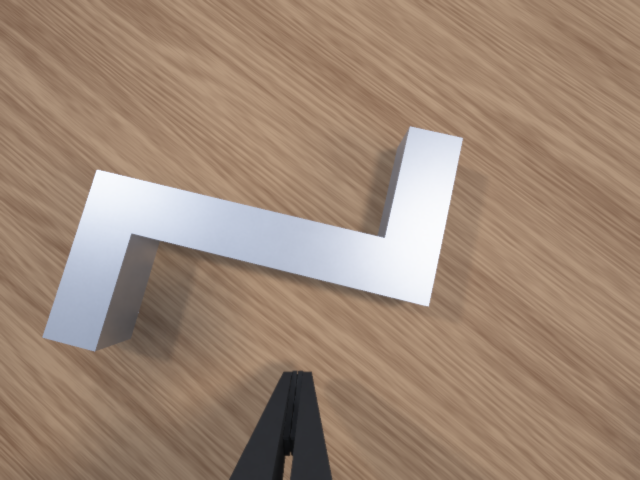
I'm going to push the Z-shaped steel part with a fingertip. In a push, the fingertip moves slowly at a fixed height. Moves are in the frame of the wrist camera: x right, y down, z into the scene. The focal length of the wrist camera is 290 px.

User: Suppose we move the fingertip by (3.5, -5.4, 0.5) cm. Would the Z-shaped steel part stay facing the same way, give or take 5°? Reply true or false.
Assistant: false

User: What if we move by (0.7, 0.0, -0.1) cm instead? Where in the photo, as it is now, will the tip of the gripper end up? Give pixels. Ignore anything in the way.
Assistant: (317, 379)

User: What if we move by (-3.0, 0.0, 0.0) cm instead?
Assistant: (213, 377)
